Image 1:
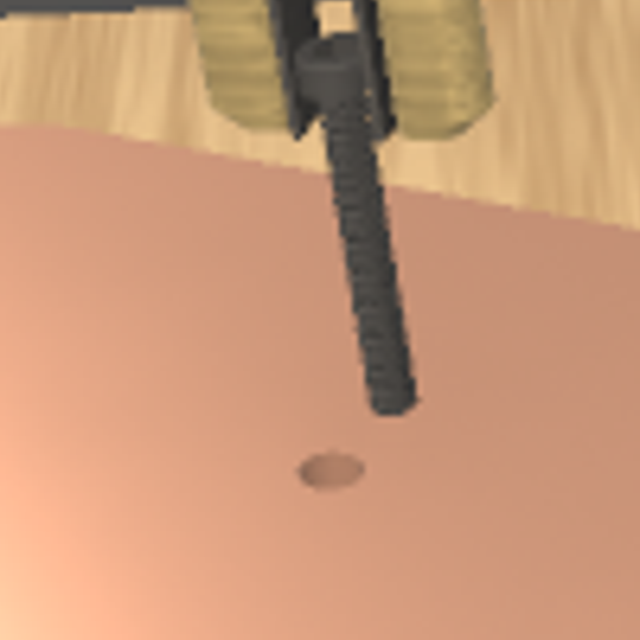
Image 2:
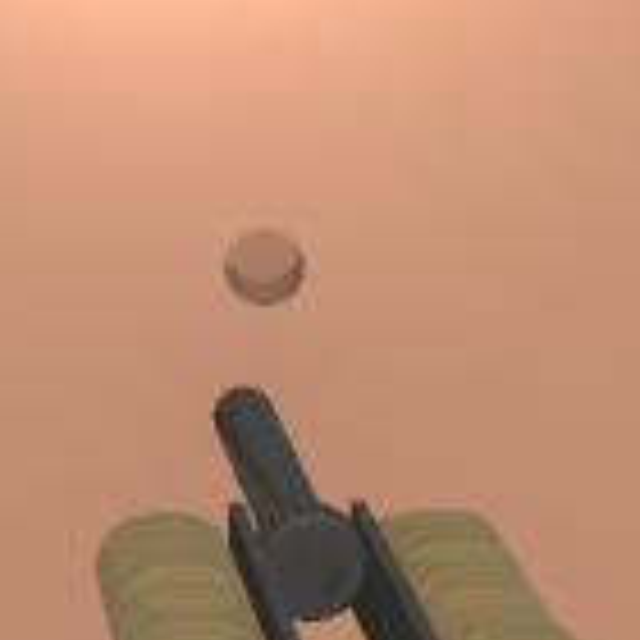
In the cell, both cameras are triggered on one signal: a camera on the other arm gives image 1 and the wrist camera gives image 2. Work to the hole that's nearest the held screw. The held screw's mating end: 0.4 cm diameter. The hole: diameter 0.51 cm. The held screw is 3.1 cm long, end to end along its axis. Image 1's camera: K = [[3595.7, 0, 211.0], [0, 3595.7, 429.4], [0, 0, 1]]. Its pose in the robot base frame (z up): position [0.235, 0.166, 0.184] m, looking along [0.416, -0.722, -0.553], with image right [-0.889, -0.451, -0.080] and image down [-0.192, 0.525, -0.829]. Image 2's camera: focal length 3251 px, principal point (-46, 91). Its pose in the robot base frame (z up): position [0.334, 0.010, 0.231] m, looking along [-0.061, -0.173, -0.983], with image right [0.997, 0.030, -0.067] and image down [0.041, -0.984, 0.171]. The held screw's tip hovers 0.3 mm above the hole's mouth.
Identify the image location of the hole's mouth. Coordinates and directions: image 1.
(331, 471)
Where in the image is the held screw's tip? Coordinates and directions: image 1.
(394, 404)
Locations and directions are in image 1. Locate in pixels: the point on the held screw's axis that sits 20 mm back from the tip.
(356, 181)
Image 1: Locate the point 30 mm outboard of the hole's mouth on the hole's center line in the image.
(305, 130)
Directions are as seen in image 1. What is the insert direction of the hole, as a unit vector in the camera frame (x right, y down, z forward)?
[0.08, 0.83, 0.55]
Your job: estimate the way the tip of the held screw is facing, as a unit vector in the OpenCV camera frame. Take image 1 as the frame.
[0.17, 0.85, 0.50]
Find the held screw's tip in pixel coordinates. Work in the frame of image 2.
(242, 414)
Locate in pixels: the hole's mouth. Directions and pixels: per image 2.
(264, 267)
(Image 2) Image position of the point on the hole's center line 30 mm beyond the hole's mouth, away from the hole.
(279, 389)
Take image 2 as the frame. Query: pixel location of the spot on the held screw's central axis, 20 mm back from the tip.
(285, 508)
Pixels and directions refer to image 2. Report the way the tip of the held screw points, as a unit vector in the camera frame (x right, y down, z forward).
[-0.04, -0.18, 0.98]
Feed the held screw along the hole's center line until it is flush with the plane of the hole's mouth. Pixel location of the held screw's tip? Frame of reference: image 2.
(242, 412)
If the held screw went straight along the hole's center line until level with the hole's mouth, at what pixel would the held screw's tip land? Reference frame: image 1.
(394, 408)
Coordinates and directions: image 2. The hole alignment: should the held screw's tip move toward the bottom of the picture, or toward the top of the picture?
up
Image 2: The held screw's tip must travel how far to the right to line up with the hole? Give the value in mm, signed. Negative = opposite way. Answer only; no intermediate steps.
1.3
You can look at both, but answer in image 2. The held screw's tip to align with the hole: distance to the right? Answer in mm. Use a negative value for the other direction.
1.3
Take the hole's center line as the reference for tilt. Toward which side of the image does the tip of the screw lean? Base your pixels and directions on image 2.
Left
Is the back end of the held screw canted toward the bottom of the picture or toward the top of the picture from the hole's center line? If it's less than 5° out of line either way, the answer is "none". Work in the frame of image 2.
none
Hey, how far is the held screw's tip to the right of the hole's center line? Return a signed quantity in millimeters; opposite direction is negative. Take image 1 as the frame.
5.3
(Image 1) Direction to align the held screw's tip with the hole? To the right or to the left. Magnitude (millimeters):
5.3 mm left
